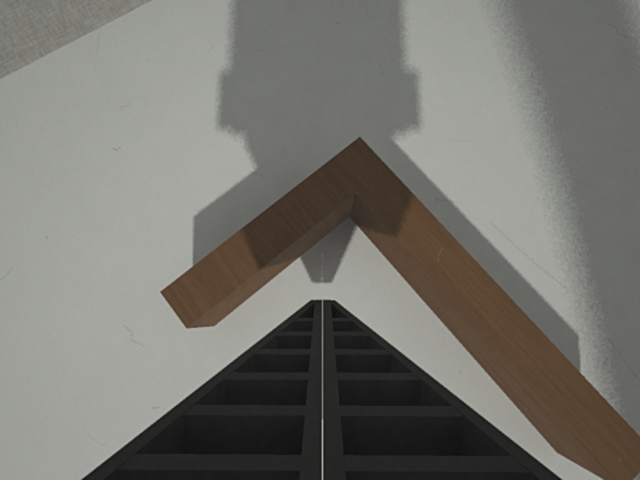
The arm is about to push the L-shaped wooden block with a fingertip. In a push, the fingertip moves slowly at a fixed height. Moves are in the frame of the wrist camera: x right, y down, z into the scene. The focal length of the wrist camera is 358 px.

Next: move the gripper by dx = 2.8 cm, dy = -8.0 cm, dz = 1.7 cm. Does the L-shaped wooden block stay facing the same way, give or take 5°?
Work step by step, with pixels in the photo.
The push goes from (322, 321) to (388, 125).
In the photo, it goes mostly up.
The center of mass is at (391, 280). Projected to the push's height, it's at (395, 278).
The push's line passes left of the center of mass.
Pushing up, left of the center of mass, turns it clockwise.
Answer: No

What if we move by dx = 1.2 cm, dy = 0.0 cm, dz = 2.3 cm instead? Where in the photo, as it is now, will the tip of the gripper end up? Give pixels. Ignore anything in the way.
(348, 309)

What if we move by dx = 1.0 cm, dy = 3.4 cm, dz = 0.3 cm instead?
(349, 408)

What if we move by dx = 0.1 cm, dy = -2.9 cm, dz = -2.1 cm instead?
(327, 244)
